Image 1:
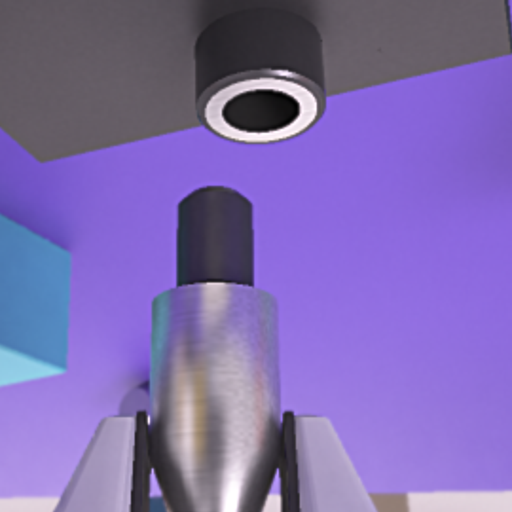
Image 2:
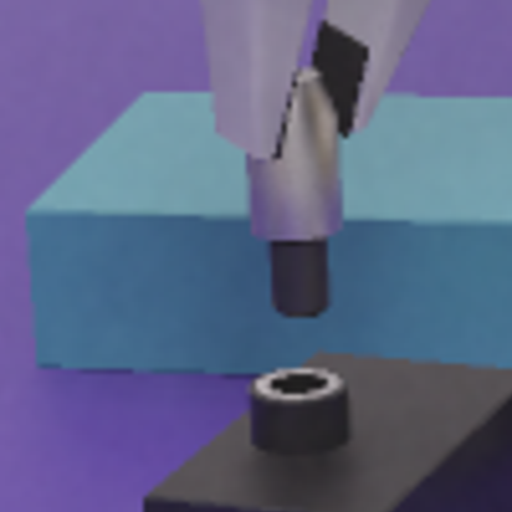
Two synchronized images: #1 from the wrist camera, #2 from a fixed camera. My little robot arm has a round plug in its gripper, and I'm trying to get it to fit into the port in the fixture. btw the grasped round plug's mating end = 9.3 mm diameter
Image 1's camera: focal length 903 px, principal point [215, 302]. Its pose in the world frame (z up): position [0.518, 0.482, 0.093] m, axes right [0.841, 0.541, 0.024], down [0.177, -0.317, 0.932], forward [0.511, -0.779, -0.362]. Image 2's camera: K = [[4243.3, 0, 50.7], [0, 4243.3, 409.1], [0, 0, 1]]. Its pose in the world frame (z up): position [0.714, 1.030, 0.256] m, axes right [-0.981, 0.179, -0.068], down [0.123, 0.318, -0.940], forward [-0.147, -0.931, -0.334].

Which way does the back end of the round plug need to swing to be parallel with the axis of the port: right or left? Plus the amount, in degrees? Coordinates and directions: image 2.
0°
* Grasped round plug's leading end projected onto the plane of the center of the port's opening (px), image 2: [305, 369]

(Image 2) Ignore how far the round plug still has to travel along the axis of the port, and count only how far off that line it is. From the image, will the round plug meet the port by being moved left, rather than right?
Yes

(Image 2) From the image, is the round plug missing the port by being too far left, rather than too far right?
No
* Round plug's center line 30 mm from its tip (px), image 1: [215, 439]
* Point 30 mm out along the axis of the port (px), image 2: [288, 204]
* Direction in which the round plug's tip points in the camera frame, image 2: [0.07, 0.95, 0.29]

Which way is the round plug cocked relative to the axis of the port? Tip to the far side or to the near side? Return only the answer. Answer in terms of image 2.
Near side

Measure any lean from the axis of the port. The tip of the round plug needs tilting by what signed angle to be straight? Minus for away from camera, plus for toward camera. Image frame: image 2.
-2°
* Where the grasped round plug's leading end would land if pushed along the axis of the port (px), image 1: [213, 130]
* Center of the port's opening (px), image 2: [298, 384]
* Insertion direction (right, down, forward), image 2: [0.07, 0.94, 0.33]
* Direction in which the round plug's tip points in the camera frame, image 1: [0.00, -0.94, 0.33]
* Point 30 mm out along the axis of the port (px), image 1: [272, 343]
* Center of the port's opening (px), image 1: [261, 111]
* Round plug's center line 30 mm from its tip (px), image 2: [291, 130]

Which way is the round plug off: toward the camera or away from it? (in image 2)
Away from the camera, 7.1 mm.

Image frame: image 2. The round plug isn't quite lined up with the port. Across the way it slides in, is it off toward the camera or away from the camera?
away
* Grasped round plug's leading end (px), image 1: [215, 197]
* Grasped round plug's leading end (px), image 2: [302, 312]

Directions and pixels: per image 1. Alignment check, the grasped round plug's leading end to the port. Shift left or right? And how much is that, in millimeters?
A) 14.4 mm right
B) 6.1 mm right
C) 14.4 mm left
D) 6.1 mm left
B
